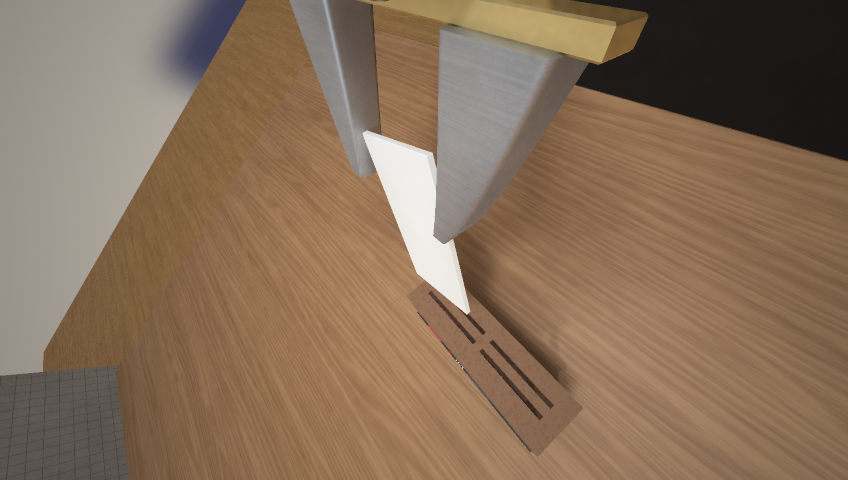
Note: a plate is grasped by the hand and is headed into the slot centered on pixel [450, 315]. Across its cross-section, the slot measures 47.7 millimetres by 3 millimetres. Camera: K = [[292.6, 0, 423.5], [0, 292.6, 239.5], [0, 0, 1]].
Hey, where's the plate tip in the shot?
x=441, y=291
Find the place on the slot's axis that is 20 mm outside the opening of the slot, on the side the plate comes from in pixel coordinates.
x=446, y=306
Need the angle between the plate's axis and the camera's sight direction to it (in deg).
38.4
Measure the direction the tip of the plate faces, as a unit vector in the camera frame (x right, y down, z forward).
[0.24, 0.72, 0.66]
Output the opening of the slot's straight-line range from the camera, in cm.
21.1 cm
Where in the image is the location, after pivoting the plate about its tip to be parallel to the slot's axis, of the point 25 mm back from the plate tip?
x=434, y=274
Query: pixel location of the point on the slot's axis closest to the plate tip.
x=444, y=301
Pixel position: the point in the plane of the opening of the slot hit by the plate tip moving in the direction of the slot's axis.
x=447, y=306
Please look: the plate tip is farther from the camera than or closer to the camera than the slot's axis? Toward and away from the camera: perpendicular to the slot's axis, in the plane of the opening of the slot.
Farther
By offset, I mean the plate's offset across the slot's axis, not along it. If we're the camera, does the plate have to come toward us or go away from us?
toward us
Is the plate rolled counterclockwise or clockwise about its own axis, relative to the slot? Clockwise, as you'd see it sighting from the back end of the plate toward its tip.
Counterclockwise
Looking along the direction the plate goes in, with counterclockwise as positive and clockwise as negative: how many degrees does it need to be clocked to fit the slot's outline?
-4.5°
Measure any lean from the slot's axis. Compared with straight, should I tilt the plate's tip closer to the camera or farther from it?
Farther from the camera.
